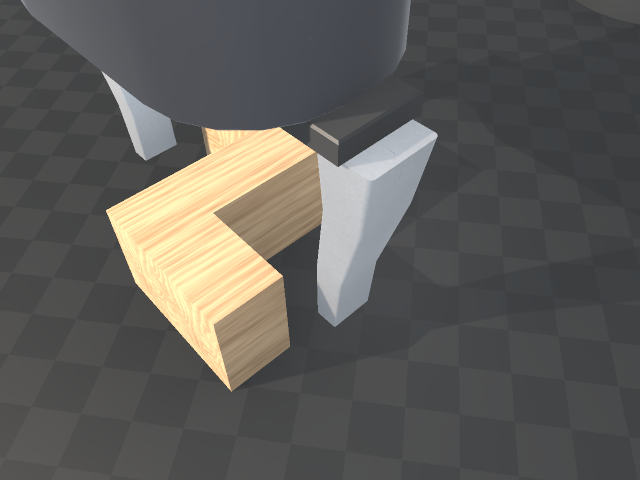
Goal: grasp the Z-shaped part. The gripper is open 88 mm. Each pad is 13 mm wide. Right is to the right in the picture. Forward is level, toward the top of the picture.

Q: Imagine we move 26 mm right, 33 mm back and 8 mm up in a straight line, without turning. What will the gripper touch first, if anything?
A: The Z-shaped part
